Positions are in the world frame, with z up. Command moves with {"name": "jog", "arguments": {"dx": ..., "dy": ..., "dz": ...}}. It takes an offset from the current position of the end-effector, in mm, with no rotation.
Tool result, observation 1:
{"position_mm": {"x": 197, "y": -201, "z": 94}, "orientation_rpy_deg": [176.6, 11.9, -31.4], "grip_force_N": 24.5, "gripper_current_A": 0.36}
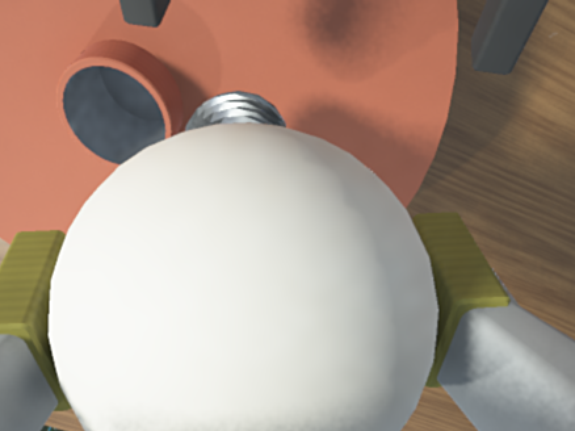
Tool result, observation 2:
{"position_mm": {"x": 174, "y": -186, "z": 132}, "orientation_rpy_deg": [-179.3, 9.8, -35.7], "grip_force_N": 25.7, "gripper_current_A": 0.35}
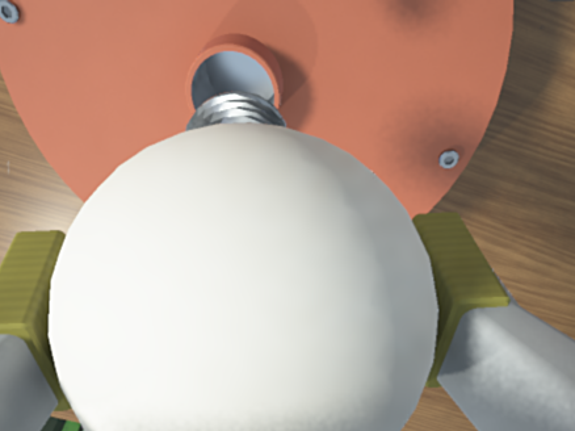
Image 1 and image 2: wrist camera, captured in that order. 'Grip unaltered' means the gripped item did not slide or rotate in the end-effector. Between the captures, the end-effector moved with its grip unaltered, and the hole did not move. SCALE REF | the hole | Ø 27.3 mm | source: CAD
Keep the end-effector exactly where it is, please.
{"name": "jog", "arguments": {"dx": 0, "dy": 0, "dz": 0}}

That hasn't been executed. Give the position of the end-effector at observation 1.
{"x": 197, "y": -201, "z": 94}
